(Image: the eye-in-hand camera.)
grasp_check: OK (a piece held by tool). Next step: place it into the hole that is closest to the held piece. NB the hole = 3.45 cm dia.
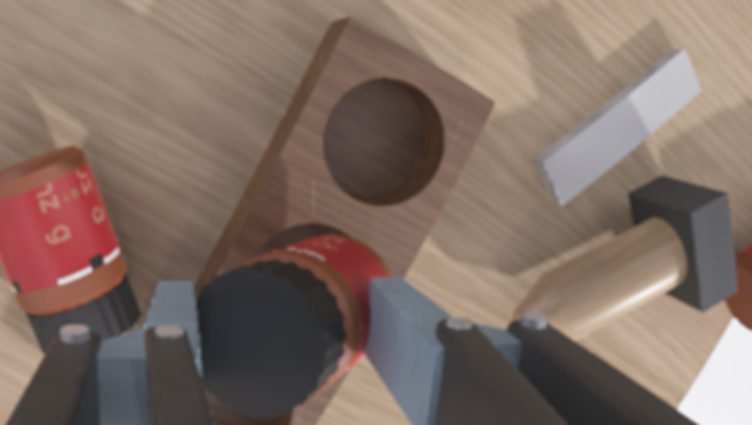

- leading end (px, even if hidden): (337, 295)
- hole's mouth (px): (308, 285)
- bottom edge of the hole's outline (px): (305, 343)
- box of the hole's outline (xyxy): [246, 223, 369, 343]
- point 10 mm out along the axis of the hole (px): (316, 296)
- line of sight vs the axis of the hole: 21°
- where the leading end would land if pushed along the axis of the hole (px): (330, 284)
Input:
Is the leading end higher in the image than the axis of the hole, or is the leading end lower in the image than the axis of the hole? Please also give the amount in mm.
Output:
0.1 mm higher
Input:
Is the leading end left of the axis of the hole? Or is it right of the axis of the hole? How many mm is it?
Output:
5.9 mm right
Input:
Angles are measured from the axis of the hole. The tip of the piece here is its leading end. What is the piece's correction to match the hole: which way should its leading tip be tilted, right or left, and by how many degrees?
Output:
Left, 32 degrees
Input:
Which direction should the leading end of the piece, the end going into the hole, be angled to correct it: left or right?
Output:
left
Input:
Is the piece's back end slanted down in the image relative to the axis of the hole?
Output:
no
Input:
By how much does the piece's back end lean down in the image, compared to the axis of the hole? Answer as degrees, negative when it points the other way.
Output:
-5
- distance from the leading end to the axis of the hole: 5.9 mm
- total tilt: 33°
